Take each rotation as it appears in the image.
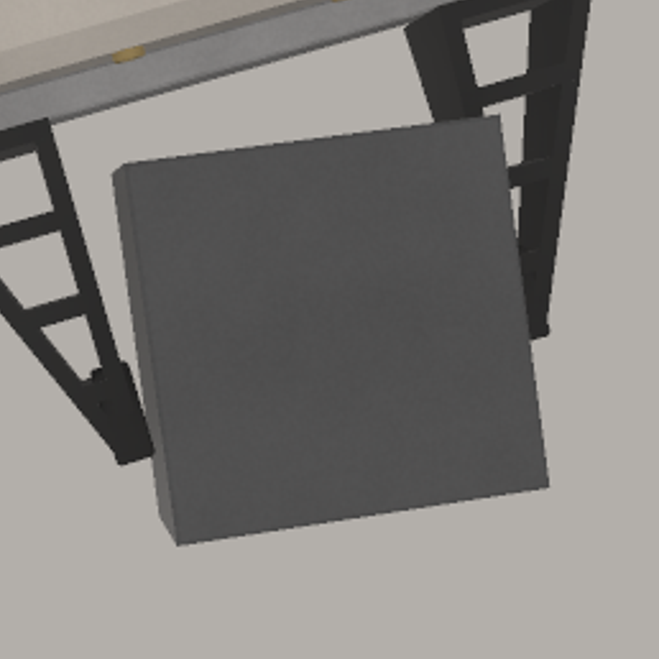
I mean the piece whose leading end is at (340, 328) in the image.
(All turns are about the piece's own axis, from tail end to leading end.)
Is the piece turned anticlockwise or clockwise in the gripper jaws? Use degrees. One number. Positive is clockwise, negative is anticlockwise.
9

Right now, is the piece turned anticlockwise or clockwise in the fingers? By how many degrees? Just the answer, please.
9° clockwise
